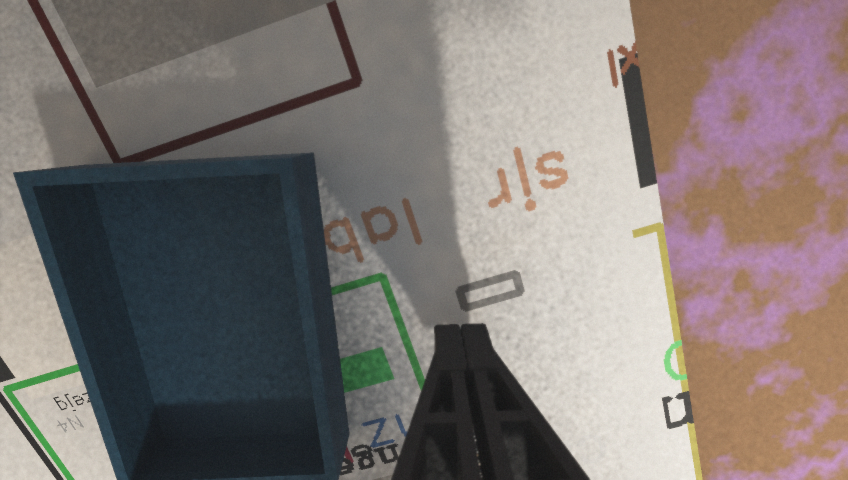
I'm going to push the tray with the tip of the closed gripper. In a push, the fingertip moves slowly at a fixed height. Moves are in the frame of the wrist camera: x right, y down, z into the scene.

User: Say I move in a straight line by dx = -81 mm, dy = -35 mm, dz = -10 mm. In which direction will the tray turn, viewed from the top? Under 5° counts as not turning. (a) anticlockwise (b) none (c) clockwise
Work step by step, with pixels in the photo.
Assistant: The push goes from [460, 350] to [202, 249].
In the photo, it goes mostly left.
The center of mass is at [219, 323]. Projected to the push's height, it's at [210, 332].
The push's line passes above the center of mass.
Pushing left, above the center of mass, turns it counterclockwise.
Answer: a

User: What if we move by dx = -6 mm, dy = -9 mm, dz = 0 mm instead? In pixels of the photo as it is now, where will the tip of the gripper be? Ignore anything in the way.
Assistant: [441, 323]

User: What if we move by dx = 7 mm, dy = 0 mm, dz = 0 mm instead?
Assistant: [480, 350]

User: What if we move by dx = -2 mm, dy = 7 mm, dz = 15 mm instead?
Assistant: [452, 358]
